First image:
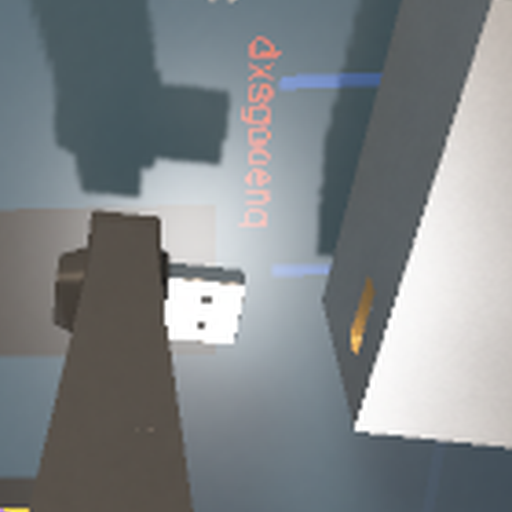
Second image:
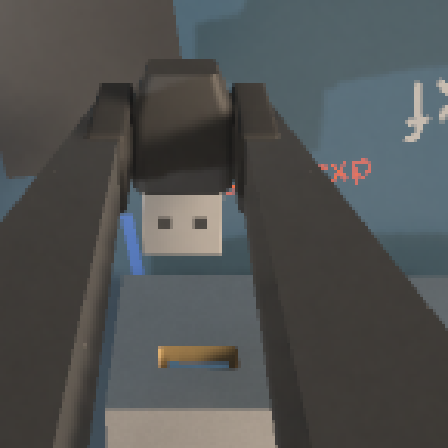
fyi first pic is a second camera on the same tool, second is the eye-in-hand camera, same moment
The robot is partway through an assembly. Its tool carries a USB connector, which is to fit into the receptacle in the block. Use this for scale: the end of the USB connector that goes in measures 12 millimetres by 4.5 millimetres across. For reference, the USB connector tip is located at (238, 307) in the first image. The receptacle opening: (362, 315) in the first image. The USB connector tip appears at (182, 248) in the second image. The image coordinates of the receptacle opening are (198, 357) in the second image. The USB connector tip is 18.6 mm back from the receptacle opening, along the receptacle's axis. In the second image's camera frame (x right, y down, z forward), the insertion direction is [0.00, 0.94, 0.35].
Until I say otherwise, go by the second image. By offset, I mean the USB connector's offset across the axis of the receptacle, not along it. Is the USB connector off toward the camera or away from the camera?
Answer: away from the camera
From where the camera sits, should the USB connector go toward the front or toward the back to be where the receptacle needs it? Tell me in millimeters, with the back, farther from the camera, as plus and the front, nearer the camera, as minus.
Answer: -2 mm
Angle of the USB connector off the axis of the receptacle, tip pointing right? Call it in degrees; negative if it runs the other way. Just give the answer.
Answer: 0.0
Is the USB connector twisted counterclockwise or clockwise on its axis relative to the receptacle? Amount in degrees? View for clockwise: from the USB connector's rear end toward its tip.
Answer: Counterclockwise, 0.3 deg
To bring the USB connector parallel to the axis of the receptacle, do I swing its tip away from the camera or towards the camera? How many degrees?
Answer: Towards, 0.1 deg
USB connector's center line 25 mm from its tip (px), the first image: (83, 291)
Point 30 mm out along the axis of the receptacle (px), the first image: (170, 295)
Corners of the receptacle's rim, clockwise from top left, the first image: (368, 273), (375, 292), (355, 357), (350, 336)
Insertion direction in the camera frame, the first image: [0.99, 0.10, -0.03]
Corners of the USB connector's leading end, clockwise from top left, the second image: (143, 240), (220, 240), (222, 256), (142, 256)
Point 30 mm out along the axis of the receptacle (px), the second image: (200, 189)
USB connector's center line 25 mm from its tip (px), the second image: (182, 96)
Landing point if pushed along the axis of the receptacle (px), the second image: (182, 347)
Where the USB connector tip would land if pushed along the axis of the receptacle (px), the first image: (355, 320)
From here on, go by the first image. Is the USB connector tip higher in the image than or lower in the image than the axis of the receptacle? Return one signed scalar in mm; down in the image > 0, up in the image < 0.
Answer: 1
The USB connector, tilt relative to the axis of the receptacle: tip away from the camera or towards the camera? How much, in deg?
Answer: Away, 0.1 deg
